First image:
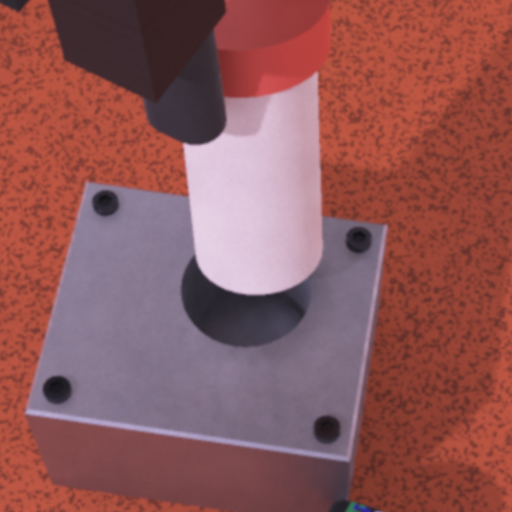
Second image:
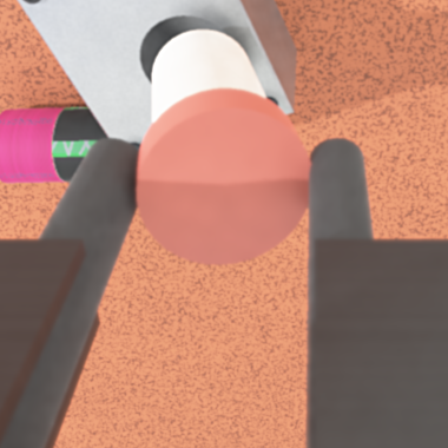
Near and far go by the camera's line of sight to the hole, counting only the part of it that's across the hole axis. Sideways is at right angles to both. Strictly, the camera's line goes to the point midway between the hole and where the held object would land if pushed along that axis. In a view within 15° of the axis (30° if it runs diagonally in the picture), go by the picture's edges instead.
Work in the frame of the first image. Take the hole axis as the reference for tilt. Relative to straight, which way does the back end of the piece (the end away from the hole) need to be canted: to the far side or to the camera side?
Camera side
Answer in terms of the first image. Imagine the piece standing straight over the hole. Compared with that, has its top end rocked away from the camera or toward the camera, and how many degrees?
Away from the camera, 17 degrees.
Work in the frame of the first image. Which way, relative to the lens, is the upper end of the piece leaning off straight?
Away from the lens
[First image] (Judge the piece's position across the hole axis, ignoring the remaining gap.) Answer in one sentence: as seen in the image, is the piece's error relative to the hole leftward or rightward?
Its error is rightward.
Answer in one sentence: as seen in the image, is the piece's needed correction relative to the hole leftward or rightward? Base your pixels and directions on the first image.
Its needed correction is leftward.
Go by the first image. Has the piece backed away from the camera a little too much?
Yes
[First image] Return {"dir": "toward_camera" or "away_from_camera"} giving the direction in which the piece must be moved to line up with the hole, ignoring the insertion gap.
{"dir": "toward_camera"}
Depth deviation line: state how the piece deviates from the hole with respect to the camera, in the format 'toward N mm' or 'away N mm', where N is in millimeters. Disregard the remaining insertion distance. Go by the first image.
away 4 mm
